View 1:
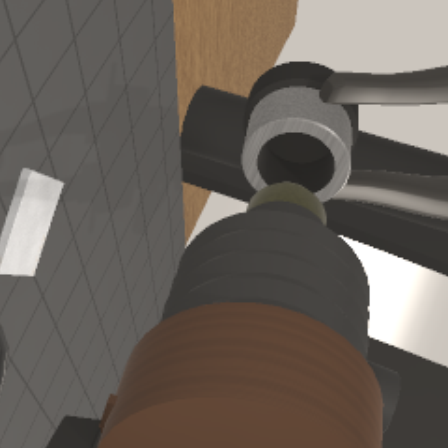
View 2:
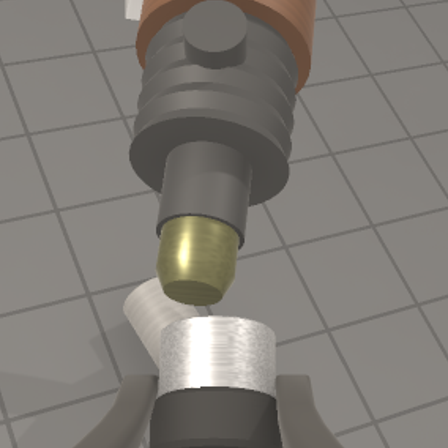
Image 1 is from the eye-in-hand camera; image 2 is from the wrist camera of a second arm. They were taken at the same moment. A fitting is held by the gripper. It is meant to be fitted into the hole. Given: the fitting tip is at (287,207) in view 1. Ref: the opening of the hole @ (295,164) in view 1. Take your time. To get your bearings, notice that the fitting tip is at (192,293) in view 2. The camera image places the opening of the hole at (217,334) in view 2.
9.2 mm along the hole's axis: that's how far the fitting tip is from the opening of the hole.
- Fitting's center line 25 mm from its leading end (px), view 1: (276,271)
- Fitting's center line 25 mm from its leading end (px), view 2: (205,194)
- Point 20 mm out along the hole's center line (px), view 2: (218,250)
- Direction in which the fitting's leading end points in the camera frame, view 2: [-0.09, 0.93, -0.35]
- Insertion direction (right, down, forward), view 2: [0.00, 0.95, -0.30]
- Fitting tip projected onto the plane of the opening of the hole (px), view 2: (191,333)
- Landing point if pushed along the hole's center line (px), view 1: (291,184)

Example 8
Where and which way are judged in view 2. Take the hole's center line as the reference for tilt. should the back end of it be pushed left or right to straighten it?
left

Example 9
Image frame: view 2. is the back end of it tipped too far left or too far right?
right

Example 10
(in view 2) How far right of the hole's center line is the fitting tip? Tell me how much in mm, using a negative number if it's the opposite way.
-6

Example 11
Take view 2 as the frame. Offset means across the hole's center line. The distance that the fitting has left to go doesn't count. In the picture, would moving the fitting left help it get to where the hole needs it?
No

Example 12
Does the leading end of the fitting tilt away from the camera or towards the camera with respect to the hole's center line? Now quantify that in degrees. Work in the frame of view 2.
2.8° towards

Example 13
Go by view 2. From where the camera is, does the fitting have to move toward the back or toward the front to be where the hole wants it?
back

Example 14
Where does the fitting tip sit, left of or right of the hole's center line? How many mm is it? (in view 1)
1 mm left
